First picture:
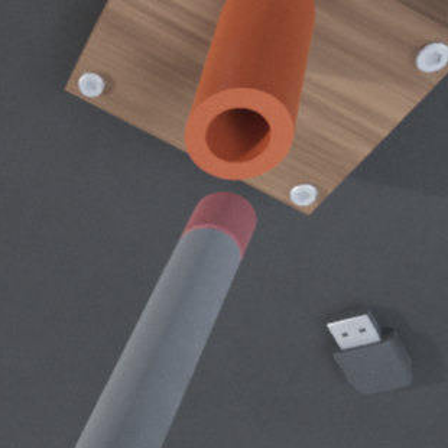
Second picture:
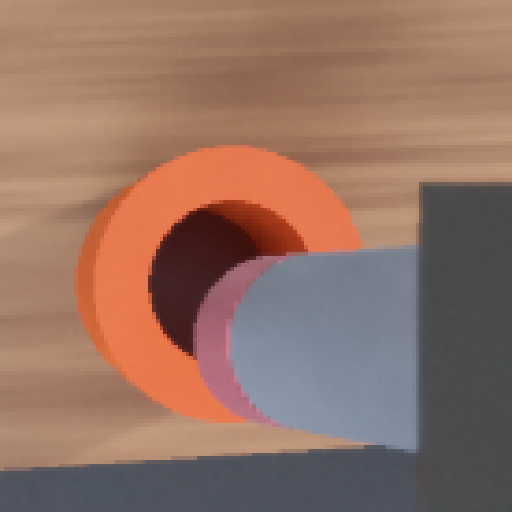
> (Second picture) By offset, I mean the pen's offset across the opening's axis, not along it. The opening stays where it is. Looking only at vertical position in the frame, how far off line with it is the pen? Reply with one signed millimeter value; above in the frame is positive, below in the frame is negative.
-3.4 mm

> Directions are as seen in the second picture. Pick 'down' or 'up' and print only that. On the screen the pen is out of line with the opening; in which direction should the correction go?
up

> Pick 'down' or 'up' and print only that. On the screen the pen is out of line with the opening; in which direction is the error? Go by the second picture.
down

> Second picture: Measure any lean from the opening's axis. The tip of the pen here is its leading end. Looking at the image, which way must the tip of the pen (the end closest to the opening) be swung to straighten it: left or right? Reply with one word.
right
